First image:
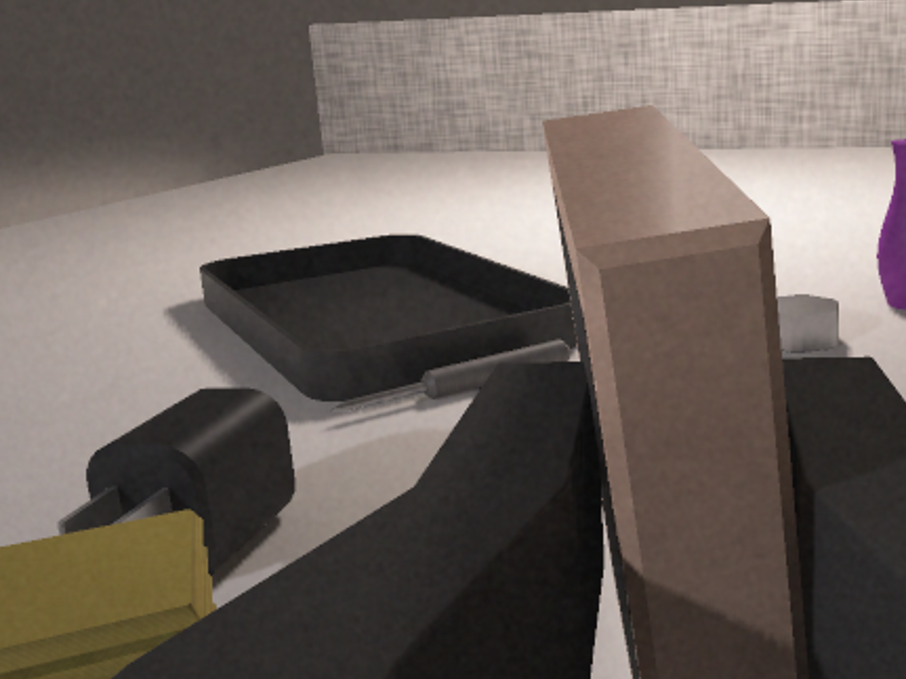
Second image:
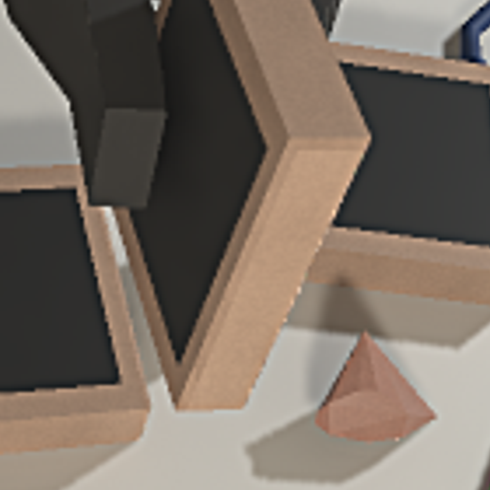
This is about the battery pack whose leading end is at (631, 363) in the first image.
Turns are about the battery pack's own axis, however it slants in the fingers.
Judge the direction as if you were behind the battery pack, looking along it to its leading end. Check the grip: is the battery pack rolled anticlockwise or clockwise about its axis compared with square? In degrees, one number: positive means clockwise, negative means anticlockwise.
-5
